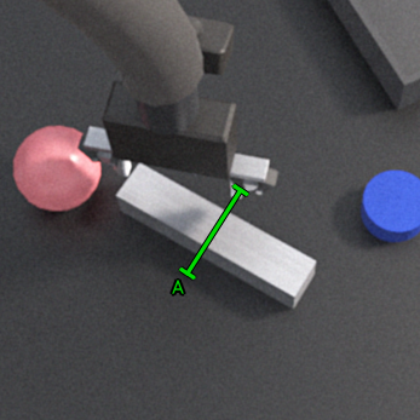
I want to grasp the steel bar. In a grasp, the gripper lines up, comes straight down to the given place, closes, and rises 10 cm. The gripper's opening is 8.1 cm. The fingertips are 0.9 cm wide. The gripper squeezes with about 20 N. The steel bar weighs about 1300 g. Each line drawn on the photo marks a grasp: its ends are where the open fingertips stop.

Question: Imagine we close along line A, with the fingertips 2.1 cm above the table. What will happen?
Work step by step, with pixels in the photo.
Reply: Open fingertips: (187, 273) and (240, 190)
Way in: clear.
The fingers overlap it by 0.9 cm from their tips.
Width at the pads: 3.3 cm
Once gripped, the pads press on it head-on.
Weight: about 1300 g
Center of mass: (215, 235), 0.1 cm horizontally from the middle of where it's gripped
The pads can hold that.
Answer: It's held firmly, and lifts cleanly.
